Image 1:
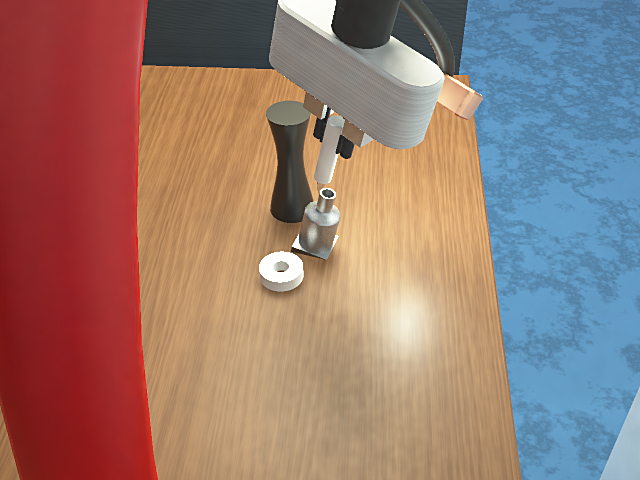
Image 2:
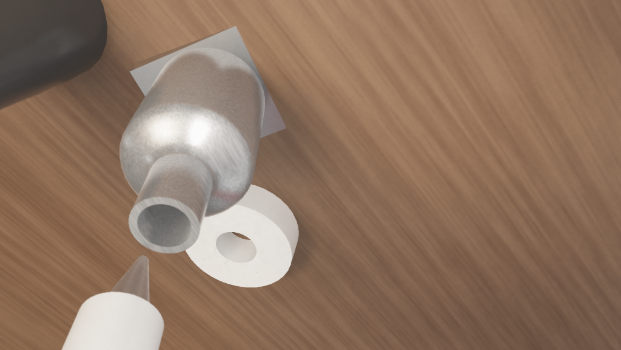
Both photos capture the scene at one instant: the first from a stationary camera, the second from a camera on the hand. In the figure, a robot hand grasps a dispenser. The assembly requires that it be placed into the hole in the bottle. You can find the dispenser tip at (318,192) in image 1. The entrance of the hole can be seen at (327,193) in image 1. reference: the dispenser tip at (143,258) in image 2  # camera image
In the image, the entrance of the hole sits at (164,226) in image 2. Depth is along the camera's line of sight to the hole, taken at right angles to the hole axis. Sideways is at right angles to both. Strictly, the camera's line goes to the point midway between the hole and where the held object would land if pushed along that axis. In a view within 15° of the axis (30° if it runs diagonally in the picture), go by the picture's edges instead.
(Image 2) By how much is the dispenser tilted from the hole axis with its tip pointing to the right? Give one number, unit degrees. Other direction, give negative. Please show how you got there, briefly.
Tip at (143,258)
10 mm back along its center line: (131,294)
If it were straight, that would be at (129,293)
The difference has a component of 1.3 px to the right
At about 5.38 px/mm, that's 1.3 / 5.38 = 0.2 mm
Its tail end leans asin(0.2 / 10) = 1° that way, so its tip points to the left
Answer: -1
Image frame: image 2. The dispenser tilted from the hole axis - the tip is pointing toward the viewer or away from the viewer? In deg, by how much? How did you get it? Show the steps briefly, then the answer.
If it were straight, the dispenser would be seen about 44° from end-on
It's seen about 44° from end-on
Its tail end leans 44 - 44 = 0°
Answer: 0°
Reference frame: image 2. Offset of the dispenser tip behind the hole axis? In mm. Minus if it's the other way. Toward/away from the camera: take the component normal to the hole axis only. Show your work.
Image 2: tip at (143,258), hole at (164,226)
Image 1: tip at (318,192), hole at (327,193)
Let g be the gap along the axis, d the offset away from image 2's camera, and s the offset to the right in image 2
s ≈ -1.6 mm
In image 2 it looks 7.7 mm out along the axis: 0.64 g + 0.77 d + 0.01 s = 7.7
In image 1 it looks -0.7 mm out along the axis: 0.75 g - 0.37 d - 0.55 s = -0.7
Solving: g = 2.0 mm, d = 8.3 mm
Answer: 8.3
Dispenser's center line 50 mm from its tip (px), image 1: (330,148)
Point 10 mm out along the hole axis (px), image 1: (330,185)
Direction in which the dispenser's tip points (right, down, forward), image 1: [-0.18, 0.67, 0.72]
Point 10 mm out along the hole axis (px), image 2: (152,258)
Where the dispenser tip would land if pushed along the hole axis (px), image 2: (145,252)
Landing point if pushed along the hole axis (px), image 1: (318,193)
